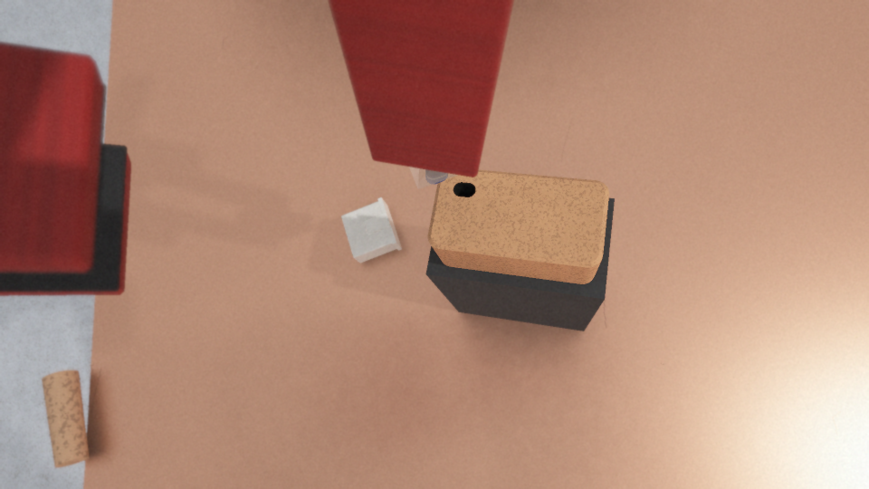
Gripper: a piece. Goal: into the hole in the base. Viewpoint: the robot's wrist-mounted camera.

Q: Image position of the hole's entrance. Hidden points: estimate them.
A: (464, 189)

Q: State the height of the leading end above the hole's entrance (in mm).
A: 5.5

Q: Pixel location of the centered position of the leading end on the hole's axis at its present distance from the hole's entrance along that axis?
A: (462, 182)

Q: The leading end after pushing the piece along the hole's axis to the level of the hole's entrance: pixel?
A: (440, 185)

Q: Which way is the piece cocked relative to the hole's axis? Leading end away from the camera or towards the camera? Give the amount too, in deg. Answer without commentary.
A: 6° away

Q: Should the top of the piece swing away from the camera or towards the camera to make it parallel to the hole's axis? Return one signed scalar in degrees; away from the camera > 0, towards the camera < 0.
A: 6

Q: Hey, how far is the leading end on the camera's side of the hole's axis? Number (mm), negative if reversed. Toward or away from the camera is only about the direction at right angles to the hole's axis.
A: -4.3

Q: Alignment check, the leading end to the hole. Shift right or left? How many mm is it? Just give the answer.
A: 6.4 mm right

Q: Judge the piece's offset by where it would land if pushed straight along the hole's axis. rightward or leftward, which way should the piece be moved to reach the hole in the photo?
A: rightward

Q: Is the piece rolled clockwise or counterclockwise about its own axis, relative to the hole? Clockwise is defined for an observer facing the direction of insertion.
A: Counterclockwise

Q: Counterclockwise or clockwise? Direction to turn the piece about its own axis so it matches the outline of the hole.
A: Clockwise

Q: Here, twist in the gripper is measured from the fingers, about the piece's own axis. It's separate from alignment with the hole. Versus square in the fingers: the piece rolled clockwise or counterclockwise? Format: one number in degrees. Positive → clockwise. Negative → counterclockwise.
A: -31

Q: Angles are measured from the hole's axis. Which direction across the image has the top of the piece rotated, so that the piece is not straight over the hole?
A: Right

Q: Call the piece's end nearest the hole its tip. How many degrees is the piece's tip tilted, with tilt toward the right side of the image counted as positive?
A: -9°
